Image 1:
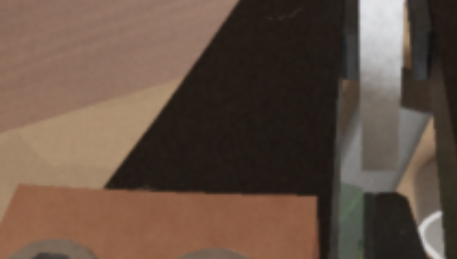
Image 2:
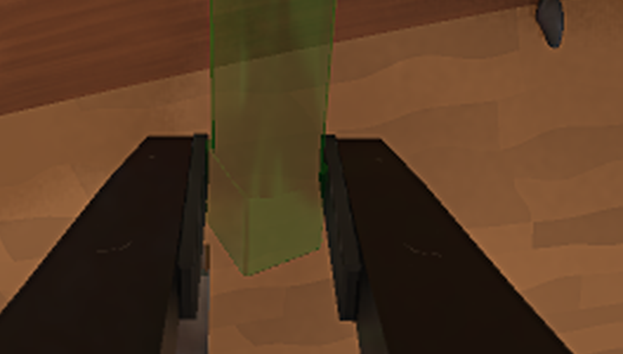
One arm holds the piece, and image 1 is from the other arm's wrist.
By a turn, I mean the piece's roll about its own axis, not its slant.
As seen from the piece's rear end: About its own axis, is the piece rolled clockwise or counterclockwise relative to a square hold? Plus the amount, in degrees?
Counterclockwise, 28°
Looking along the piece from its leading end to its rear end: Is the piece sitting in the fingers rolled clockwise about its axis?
Yes
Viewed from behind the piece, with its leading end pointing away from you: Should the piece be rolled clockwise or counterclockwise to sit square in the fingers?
Clockwise
